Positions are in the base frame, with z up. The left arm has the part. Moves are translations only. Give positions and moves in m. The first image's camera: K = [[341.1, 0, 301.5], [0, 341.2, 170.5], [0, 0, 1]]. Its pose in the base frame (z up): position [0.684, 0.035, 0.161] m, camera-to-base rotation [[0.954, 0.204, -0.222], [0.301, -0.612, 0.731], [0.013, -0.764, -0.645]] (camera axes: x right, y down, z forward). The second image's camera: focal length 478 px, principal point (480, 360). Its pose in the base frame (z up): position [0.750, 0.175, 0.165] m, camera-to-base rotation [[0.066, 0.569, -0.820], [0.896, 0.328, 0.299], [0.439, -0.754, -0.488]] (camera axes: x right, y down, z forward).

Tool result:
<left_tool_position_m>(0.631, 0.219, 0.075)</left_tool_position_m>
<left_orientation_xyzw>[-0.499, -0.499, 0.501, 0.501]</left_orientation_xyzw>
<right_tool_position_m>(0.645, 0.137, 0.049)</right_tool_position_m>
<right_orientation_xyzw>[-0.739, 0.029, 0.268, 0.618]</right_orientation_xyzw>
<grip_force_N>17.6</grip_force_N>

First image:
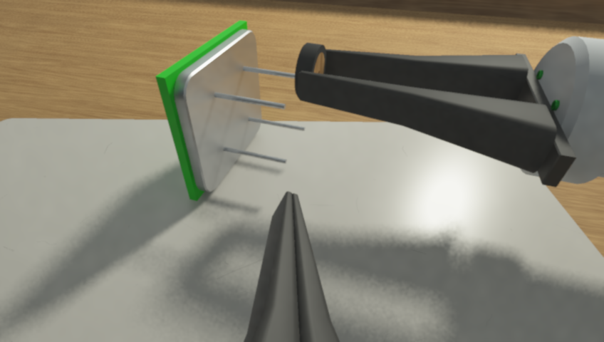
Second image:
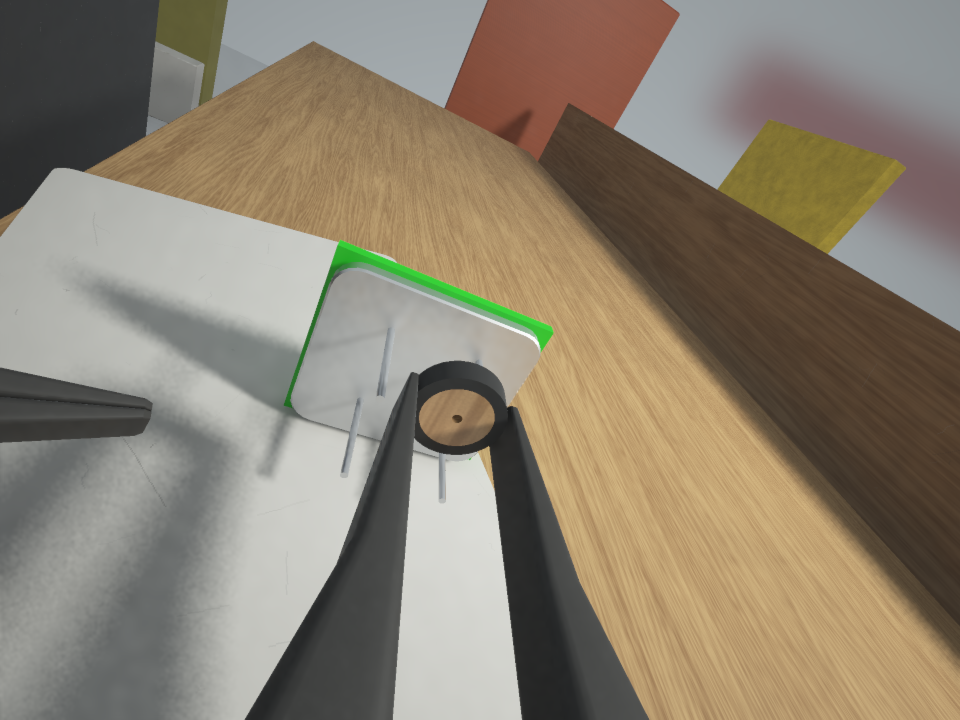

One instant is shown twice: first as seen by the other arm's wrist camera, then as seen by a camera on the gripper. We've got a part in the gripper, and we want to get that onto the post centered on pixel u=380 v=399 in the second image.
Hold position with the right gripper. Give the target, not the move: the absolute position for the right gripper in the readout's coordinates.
(0.645, 0.137, 0.049)
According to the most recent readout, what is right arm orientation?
[-0.739, 0.029, 0.268, 0.618]
